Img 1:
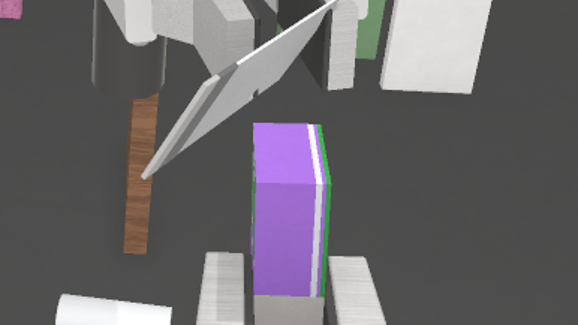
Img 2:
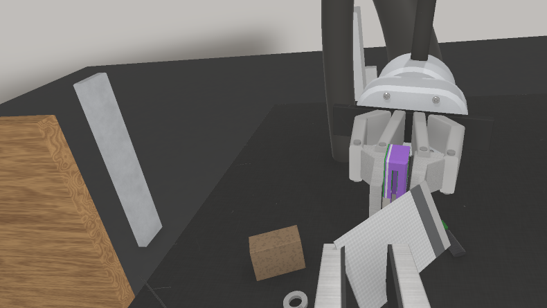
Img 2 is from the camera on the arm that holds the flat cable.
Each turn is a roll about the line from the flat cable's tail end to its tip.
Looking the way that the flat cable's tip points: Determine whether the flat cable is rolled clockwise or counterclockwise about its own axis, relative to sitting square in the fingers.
Counterclockwise
